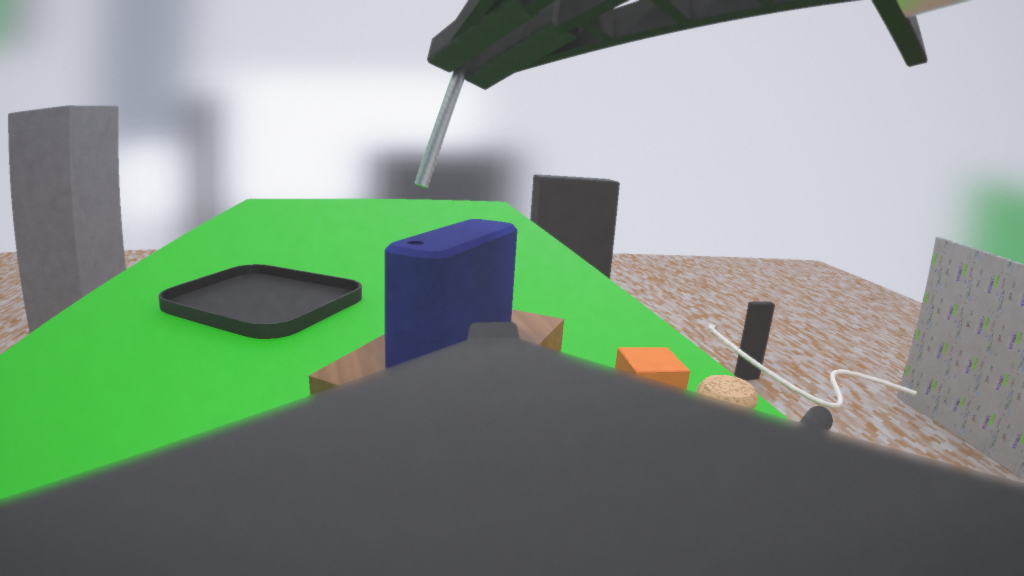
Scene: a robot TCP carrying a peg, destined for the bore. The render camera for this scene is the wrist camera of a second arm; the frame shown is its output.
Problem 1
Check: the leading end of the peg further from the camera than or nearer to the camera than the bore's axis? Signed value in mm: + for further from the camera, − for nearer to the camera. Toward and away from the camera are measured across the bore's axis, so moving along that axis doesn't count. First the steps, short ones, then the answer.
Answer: Bottom at [421, 185], bore at [415, 242]
Gap along the axis ≈ 18.7 mm
Pushed straight in, it lands at [419, 248]
Its miss has a component of 5.6 px nearer to the camera
Scale that way ≈ 0.7 px/mm
Offset = 5.6 / 0.7 = 8.0 mm
Answer: -8.0
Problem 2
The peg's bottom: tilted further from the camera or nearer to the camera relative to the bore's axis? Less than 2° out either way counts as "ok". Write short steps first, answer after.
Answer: If it were straight, the peg would be seen about 84° from end-on
It's seen about 95° from end-on
Its rear end leans 95 - 84 = 11° further from the camera, so its bottom points nearer to the camera
Answer: nearer
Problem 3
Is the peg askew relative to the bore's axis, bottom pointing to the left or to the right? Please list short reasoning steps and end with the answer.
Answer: Bottom at [421, 185]
30 mm back along its center line: [453, 90]
If it were straight, that would be at [426, 82]
The difference has a component of 28.3 px to the right
At about 3.44 px/mm, that's 28.3 / 3.44 = 8.2 mm
Its rear end leans asin(8.2 / 30) = 16° that way, so its bottom points to the left
Answer: left
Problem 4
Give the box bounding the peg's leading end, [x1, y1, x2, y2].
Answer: [414, 183, 427, 187]
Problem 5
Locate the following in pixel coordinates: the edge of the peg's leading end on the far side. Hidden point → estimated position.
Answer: [420, 186]
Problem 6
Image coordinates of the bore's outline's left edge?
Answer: [406, 242]
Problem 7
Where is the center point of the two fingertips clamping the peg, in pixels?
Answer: [459, 64]
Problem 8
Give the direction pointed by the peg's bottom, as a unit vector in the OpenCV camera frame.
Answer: [-0.30, 0.95, 0.04]
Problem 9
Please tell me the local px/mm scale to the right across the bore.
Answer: 3.2
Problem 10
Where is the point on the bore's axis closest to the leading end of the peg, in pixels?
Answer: [417, 182]
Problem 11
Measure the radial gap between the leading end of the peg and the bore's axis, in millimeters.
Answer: 8.1 mm
